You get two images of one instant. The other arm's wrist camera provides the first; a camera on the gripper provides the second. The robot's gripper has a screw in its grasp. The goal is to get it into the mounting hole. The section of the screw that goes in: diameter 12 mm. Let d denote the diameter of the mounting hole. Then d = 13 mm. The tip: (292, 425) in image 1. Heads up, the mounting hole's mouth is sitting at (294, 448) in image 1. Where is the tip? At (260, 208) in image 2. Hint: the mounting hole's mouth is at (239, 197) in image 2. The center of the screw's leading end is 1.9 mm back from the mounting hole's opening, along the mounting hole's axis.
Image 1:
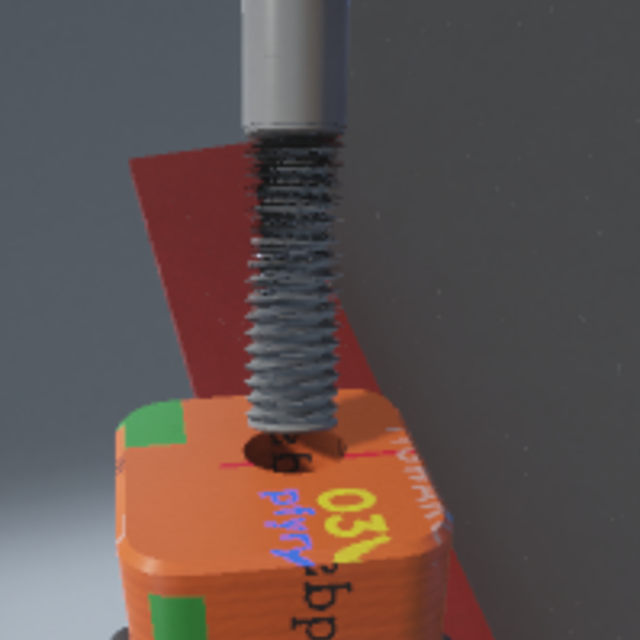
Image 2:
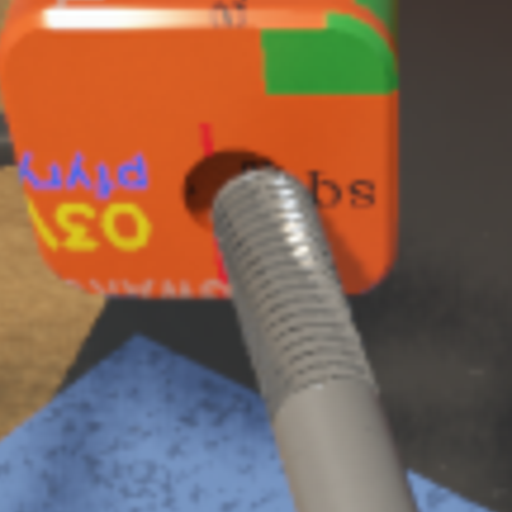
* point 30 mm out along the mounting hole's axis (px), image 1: (290, 189)
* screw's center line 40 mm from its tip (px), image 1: (295, 53)
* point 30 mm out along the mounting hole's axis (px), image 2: (220, 383)
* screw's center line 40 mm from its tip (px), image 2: (345, 475)
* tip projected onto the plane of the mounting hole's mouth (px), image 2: (261, 197)
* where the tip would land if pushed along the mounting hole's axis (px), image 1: (292, 439)

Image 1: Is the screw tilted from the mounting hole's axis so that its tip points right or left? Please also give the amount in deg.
left, 1 degree

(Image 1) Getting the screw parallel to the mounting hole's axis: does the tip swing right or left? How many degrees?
right, 1 degree

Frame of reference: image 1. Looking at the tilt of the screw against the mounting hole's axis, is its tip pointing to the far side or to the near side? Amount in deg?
near side, 16 degrees

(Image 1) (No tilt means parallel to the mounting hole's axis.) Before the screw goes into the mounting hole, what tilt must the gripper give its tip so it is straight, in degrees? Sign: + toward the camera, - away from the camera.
-16°

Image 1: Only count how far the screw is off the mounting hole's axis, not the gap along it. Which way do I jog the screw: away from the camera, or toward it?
toward

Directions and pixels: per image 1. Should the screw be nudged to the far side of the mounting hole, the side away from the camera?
No
